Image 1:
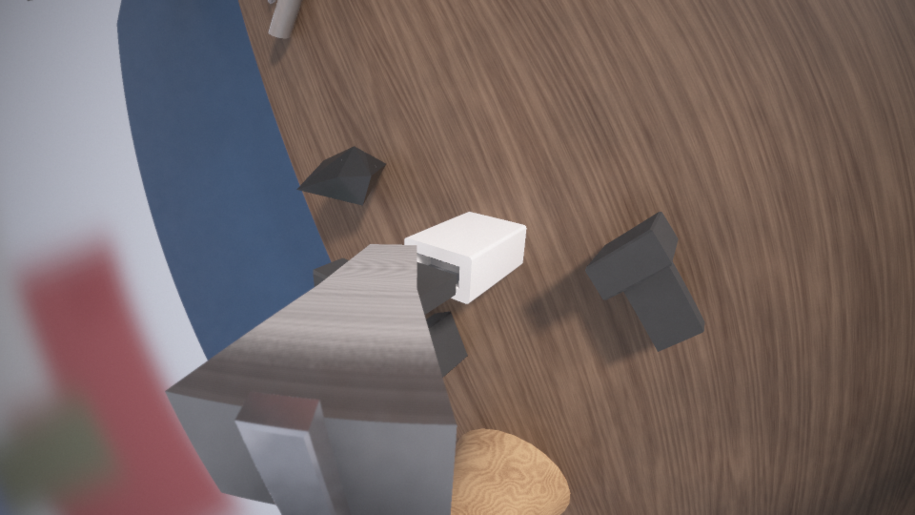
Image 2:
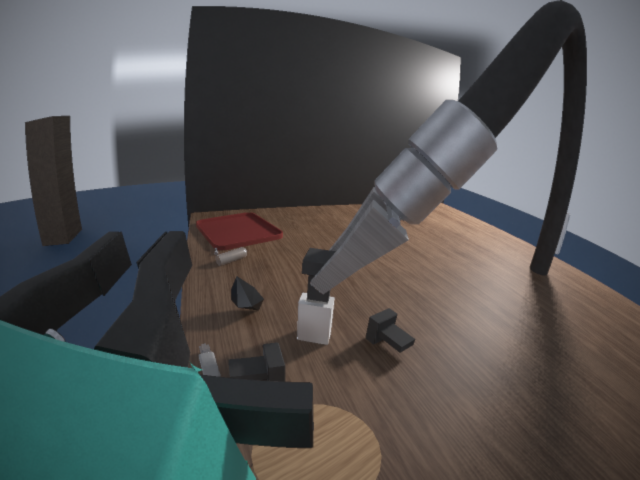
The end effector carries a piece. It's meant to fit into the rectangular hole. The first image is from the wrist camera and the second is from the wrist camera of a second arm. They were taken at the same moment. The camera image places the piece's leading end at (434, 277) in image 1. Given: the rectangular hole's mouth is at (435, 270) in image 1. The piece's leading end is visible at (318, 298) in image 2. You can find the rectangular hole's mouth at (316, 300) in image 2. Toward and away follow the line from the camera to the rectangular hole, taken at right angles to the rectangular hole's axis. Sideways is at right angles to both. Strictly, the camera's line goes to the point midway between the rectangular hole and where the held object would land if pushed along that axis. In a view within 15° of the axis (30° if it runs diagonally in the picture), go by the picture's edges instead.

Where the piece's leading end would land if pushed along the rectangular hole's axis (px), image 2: (317, 301)
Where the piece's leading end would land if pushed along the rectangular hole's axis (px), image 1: (438, 274)
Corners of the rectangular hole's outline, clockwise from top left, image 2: (306, 296), (328, 299), (326, 304), (305, 300)
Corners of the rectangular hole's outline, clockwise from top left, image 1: (415, 253), (458, 267), (457, 287), (415, 272)
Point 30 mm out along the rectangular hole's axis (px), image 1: (389, 295)
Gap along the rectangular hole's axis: 3.5 mm
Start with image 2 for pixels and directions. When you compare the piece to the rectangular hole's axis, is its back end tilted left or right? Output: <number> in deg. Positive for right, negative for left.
1
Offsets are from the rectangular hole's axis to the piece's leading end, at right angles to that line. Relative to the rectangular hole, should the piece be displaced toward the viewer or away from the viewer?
Away from the viewer
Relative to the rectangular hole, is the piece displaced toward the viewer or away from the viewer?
Toward the viewer
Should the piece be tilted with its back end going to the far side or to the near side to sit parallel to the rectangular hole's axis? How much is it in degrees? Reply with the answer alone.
Near side, 1°
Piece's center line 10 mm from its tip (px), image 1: (419, 285)
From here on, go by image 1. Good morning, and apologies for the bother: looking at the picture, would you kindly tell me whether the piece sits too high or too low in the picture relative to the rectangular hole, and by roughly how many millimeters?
Too low, by 2.4 mm
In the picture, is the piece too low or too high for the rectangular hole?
It's too low in the picture.
